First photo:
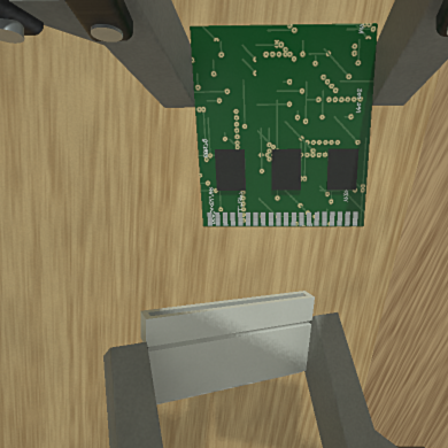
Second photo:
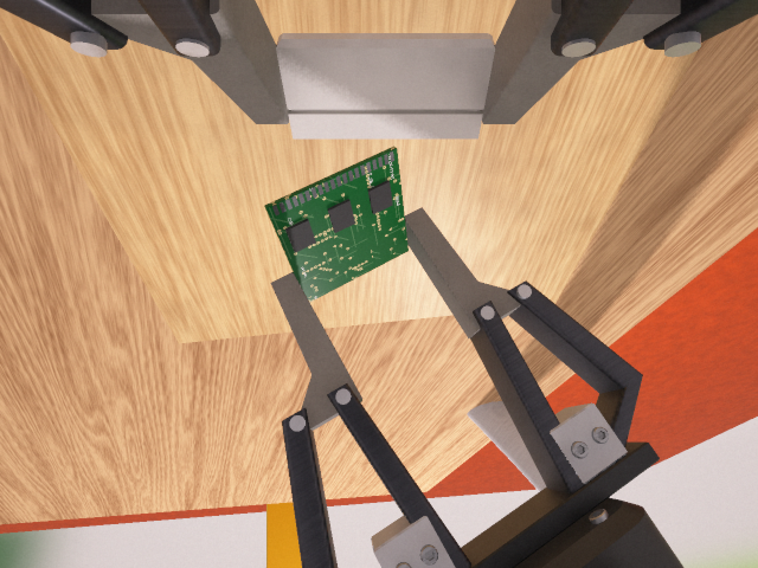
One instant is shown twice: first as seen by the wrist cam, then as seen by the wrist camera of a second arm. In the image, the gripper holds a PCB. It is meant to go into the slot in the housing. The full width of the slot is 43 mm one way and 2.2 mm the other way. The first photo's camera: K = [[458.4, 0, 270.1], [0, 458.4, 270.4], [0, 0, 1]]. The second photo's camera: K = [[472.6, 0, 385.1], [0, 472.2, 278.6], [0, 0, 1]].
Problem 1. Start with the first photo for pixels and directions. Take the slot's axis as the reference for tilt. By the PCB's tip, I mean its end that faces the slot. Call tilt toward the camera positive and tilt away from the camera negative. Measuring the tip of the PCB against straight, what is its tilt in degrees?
-3.7°

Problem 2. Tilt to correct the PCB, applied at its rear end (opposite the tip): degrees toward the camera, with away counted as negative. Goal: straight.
-3.7°

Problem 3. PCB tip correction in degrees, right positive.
-5.3

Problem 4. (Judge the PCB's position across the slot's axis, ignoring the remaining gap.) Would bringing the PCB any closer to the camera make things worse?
No

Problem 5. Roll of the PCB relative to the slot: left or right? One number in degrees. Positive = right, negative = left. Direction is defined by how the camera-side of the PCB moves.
-30.0

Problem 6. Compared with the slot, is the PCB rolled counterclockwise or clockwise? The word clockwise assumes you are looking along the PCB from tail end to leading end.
Clockwise

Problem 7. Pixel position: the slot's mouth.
(234, 303)

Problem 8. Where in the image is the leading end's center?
(283, 226)

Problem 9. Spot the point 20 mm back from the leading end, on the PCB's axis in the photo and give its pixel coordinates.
(283, 148)

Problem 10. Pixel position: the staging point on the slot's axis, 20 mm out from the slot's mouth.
(239, 226)

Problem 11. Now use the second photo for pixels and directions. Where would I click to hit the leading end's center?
(332, 175)

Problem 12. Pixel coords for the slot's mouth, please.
(385, 132)

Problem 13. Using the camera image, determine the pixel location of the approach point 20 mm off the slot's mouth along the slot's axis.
(385, 191)

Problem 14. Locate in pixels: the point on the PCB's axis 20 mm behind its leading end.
(345, 223)

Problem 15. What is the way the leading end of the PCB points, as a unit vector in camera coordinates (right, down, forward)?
[-0.11, -0.60, -0.79]

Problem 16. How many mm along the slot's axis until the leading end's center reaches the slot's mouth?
18.3 mm

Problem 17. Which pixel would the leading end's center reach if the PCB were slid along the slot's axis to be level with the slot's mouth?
(326, 120)

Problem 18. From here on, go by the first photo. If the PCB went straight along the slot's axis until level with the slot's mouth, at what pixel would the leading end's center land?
(277, 290)

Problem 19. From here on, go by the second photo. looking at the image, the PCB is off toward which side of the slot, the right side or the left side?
the left side

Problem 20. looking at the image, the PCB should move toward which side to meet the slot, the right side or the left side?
the right side

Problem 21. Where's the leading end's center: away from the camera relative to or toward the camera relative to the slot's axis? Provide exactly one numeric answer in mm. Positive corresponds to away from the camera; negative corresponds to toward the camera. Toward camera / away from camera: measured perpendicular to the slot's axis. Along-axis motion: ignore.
6.0

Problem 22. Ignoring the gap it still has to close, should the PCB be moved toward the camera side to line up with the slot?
Yes
